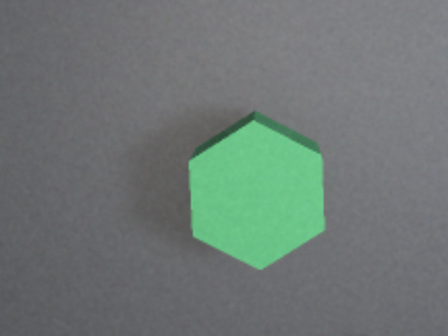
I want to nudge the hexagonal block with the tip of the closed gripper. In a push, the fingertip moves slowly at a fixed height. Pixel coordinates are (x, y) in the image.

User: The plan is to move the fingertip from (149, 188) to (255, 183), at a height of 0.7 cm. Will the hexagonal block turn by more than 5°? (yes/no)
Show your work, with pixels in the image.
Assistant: In the image, it goes mostly right.
The center of mass is at (257, 187).
The push's line passes through the center of mass.
Pushing right, through the center of mass, slides it with almost no turn.
Answer: no
